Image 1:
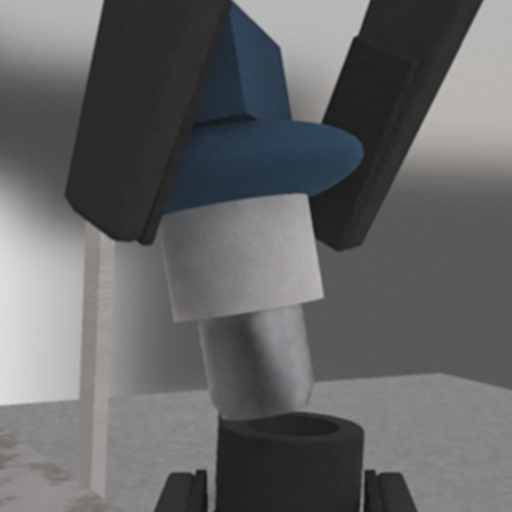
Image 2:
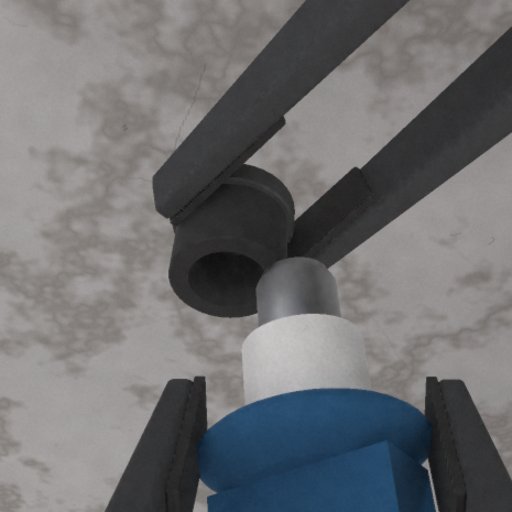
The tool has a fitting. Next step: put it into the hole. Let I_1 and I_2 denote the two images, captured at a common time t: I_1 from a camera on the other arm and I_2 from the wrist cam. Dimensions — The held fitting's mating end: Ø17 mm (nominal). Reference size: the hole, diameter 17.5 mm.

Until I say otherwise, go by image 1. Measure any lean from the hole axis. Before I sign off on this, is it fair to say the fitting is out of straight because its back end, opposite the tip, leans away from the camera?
Yes
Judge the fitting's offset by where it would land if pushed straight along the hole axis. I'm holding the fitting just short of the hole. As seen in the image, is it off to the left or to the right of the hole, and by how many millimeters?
To the left, 5 mm
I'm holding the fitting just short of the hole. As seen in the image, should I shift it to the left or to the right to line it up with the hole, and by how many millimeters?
To the right, 5 mm
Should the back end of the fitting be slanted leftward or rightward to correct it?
It should be slanted rightward.
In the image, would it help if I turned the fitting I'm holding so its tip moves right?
No
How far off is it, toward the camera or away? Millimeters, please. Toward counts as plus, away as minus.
+16 mm
